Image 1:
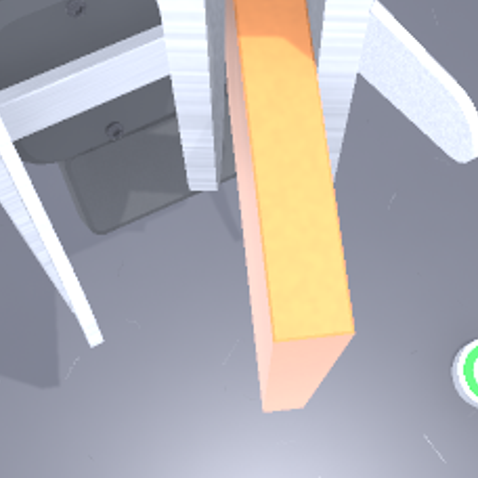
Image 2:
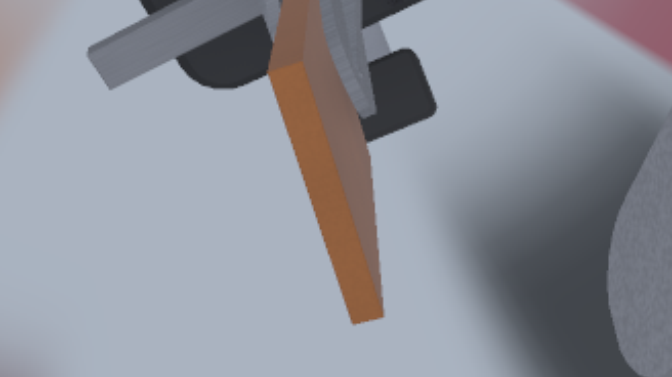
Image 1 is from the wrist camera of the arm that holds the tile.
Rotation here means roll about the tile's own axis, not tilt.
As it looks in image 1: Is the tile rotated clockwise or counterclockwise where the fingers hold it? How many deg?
Counterclockwise, 8 degrees
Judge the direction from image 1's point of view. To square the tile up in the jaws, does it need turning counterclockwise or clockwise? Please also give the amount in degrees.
Clockwise, 8 degrees
